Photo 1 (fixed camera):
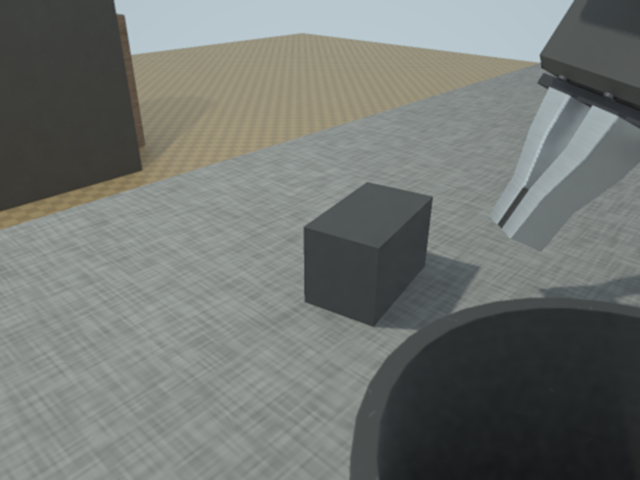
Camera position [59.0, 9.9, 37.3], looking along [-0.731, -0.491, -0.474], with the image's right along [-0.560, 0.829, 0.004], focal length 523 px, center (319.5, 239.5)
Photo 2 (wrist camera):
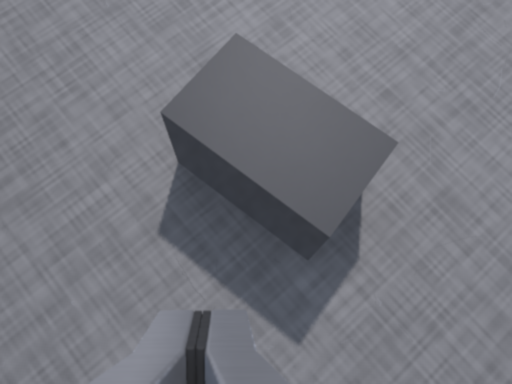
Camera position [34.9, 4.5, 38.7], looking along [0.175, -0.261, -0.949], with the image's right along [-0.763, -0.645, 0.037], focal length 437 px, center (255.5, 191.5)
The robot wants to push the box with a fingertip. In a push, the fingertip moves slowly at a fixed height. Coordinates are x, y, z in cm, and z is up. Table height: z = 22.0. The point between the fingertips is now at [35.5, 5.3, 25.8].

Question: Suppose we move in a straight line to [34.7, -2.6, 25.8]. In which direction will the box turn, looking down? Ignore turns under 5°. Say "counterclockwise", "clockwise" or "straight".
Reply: counterclockwise

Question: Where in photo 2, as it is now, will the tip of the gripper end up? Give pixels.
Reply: [386, 160]

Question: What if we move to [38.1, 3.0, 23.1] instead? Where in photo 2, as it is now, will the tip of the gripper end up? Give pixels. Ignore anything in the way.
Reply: [197, 240]

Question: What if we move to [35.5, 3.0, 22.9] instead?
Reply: [253, 288]

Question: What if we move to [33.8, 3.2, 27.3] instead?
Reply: [303, 322]
